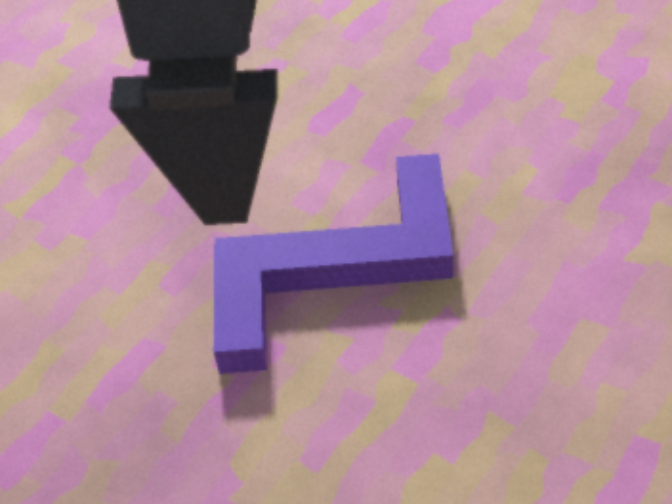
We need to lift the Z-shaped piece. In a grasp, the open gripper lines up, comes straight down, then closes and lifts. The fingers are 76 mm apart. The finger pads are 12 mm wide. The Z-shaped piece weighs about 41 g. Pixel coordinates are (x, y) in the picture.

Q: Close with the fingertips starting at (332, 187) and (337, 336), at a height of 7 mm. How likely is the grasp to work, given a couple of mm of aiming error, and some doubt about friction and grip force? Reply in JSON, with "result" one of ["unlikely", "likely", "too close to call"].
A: {"result": "likely"}
